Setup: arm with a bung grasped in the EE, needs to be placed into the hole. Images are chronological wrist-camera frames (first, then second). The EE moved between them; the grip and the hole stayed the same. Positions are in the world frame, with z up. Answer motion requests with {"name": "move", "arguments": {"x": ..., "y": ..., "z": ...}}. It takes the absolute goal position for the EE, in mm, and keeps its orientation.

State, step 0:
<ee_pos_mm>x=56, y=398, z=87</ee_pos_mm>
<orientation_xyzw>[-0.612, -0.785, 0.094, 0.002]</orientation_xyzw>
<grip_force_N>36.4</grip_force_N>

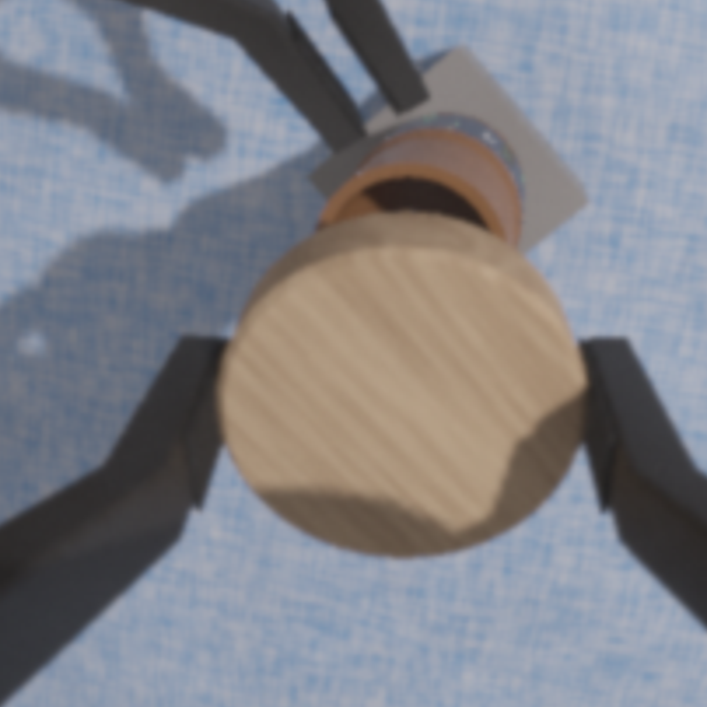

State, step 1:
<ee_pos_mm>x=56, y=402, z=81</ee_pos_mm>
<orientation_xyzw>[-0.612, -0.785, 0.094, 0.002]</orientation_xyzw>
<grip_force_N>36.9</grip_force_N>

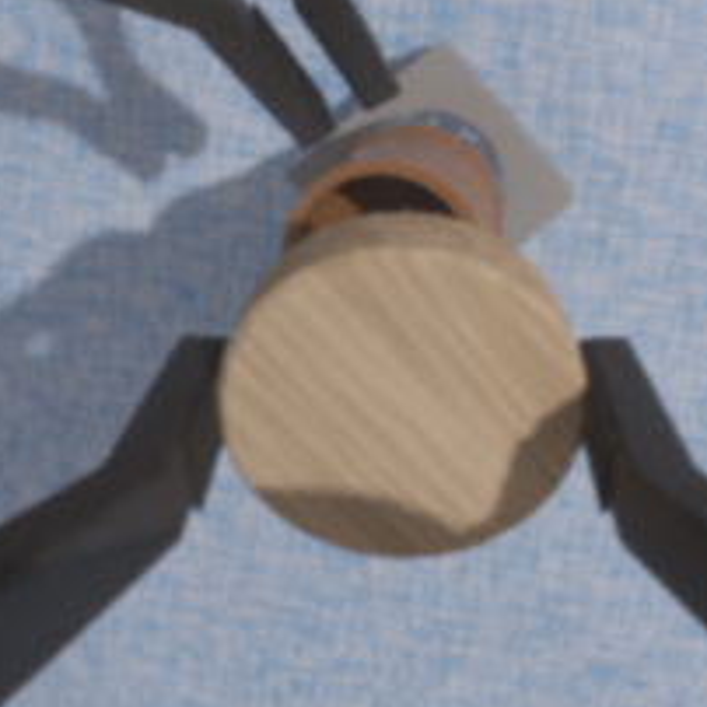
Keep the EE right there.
{"name": "move", "arguments": {"x": 56, "y": 402, "z": 81}}
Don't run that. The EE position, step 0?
x=56, y=398, z=87
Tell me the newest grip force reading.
36.9 N
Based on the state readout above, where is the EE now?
x=56, y=402, z=81
